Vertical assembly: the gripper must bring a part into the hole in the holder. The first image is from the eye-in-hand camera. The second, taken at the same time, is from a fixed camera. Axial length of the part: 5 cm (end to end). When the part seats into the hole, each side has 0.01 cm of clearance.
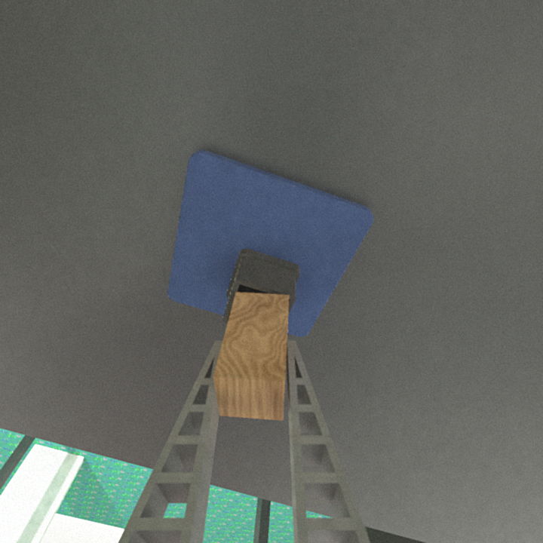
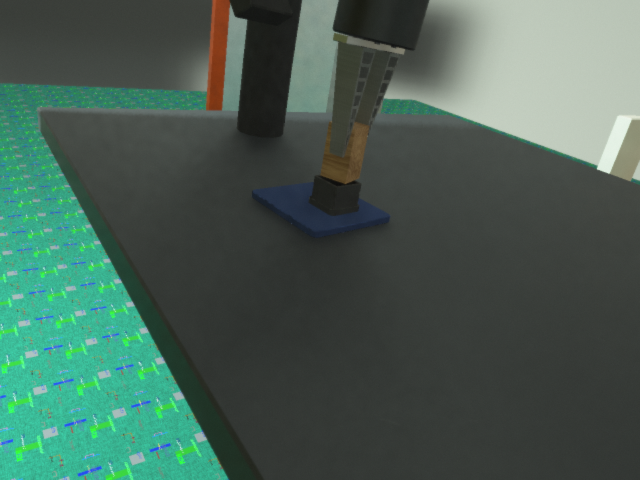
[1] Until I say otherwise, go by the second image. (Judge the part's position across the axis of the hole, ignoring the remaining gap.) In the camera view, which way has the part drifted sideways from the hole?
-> To the right
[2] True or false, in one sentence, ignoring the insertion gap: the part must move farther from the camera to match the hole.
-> False, it must not move farther from the camera.
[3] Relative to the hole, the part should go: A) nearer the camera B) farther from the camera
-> A
